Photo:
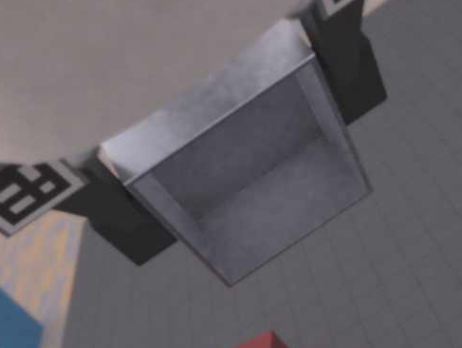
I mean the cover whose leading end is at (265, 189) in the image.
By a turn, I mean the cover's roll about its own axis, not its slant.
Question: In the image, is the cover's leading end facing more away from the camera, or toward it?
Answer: Toward
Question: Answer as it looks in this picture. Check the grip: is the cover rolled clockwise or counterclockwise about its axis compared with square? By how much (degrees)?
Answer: 0 degrees
